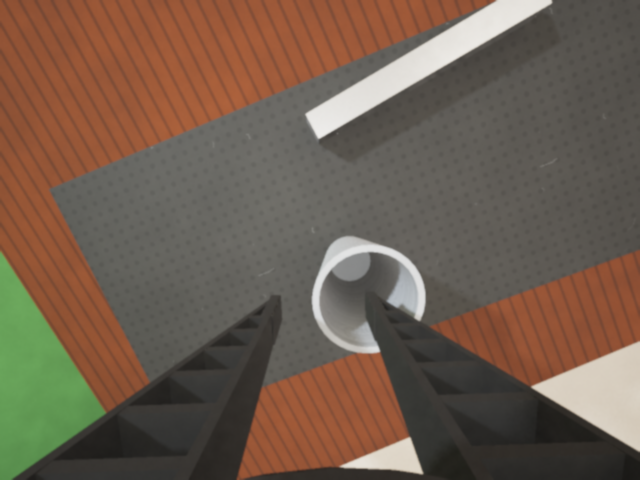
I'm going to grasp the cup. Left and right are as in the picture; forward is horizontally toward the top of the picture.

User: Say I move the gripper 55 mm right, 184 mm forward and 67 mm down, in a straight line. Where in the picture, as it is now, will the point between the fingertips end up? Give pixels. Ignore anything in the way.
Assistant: (401, 14)

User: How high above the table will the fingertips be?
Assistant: 35 mm

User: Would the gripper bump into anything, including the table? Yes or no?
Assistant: Yes
